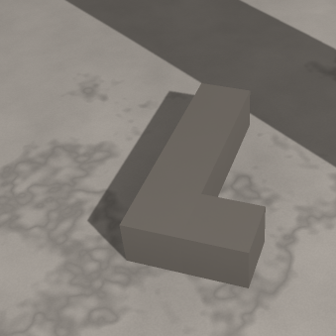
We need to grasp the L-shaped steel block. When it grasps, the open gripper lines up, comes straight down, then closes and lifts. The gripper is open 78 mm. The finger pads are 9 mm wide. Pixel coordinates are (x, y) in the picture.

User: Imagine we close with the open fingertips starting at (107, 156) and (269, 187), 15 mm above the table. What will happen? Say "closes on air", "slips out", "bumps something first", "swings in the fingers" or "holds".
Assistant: holds
